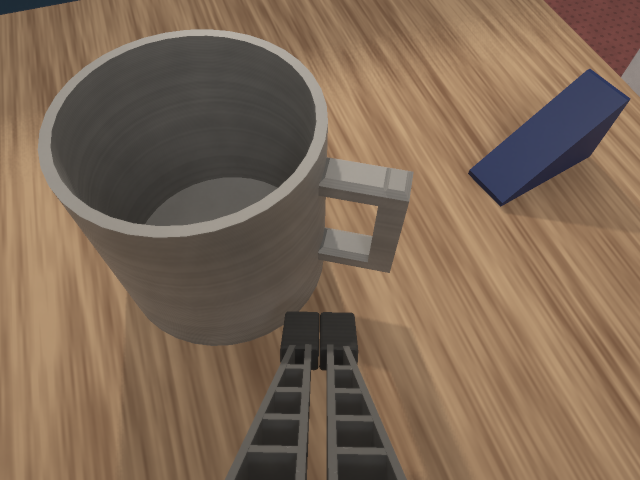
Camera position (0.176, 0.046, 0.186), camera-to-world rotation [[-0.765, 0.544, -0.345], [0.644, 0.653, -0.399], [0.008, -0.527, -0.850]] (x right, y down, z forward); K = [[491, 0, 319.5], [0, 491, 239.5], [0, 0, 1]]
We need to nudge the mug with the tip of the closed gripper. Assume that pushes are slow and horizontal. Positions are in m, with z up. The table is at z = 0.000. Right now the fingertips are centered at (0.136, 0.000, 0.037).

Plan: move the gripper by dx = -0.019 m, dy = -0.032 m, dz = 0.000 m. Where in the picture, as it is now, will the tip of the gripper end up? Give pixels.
(303, 228)

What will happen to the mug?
It slides, and turns counterclockwise by about 15° (seen from above).

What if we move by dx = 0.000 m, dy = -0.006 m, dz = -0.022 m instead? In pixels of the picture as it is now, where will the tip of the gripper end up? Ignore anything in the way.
(308, 333)

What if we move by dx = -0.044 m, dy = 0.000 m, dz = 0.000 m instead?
(415, 247)

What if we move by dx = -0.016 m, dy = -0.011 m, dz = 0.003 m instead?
(334, 265)

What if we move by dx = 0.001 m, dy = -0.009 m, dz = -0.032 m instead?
(303, 339)
